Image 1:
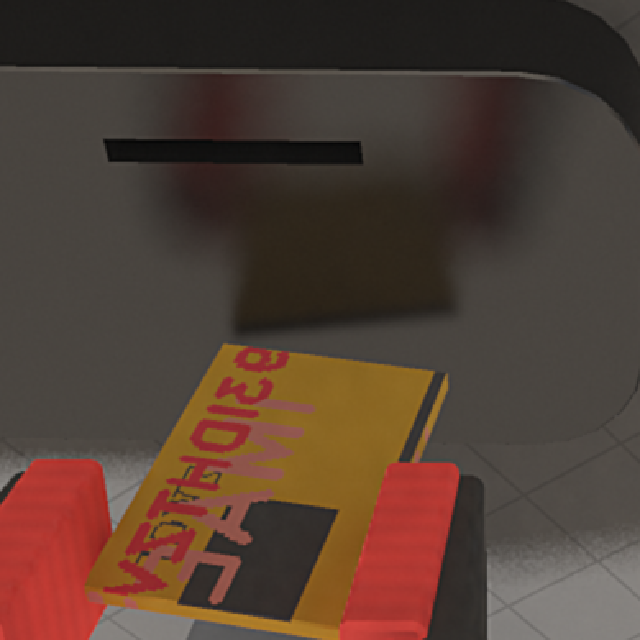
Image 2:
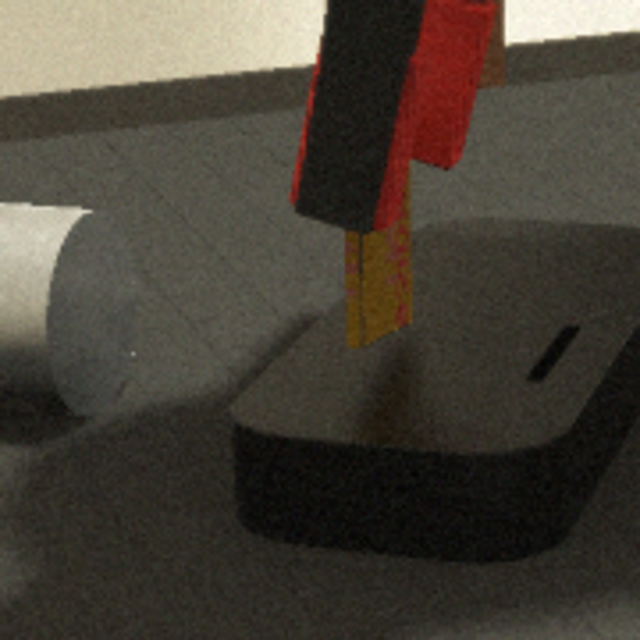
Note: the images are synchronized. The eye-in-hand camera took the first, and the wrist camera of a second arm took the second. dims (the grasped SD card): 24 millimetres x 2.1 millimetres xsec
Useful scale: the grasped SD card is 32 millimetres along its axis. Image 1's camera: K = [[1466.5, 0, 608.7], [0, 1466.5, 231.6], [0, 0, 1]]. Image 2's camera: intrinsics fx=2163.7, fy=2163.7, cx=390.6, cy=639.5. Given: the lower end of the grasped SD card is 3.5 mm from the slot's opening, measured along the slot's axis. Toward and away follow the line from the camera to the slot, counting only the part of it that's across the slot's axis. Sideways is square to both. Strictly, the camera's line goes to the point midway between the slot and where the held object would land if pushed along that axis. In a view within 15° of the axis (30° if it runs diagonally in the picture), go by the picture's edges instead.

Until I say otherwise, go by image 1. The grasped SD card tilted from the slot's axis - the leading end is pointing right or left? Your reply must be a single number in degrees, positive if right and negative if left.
8.6
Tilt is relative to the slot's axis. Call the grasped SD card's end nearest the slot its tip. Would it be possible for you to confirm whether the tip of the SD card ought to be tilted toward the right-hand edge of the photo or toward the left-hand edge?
It ought to be tilted toward the left-hand edge.
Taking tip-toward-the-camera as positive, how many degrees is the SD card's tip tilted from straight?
5.7 degrees
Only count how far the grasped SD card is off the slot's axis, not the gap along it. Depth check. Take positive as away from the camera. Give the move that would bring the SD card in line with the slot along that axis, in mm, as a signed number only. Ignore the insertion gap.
-19.4
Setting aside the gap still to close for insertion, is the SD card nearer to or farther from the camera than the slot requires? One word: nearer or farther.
farther
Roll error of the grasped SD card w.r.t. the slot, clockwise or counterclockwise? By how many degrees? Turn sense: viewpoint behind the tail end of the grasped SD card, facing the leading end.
0.3 deg counterclockwise
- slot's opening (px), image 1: (233,152)
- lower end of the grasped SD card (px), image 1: (335,364)
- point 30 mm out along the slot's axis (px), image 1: (149,359)
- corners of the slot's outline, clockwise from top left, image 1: (102,138), (360,141), (363,165), (108,162)
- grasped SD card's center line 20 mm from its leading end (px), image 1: (263,510)
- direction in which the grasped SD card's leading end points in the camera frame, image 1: [0.19, -0.61, 0.77]
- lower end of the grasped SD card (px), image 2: (380,334)
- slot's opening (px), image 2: (554,352)
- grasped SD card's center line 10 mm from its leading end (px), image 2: (379,264)
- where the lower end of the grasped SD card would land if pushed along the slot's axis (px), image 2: (381,358)
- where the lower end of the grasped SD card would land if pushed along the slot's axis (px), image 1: (341,342)
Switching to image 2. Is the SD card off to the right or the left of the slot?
It's off to the left.
